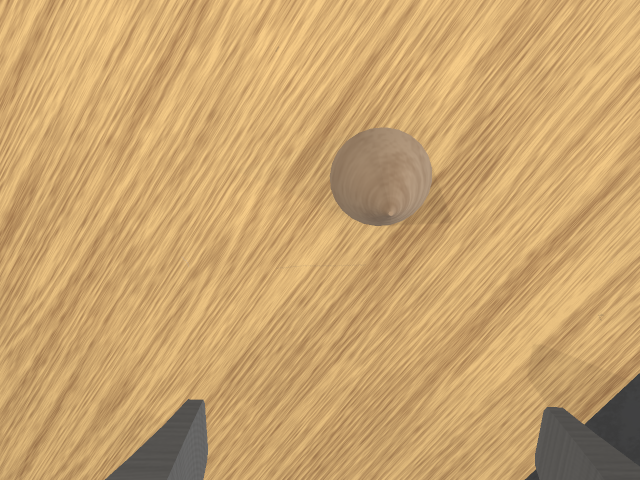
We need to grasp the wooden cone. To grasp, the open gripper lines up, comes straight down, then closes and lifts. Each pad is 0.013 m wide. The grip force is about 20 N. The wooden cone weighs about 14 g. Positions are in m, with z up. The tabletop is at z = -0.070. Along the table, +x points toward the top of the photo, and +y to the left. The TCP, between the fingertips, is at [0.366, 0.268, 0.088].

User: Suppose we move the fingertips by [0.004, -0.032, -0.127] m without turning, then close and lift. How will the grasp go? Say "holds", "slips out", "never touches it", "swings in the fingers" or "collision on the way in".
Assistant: holds

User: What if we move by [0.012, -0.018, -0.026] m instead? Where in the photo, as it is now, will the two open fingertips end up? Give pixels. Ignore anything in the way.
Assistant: [304, 302] and [589, 308]

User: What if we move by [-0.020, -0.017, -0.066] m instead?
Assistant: [309, 333] and [515, 337]

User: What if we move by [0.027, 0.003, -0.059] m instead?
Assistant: [228, 192] and [467, 197]

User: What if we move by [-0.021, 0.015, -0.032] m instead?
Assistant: [177, 405] and [425, 411]
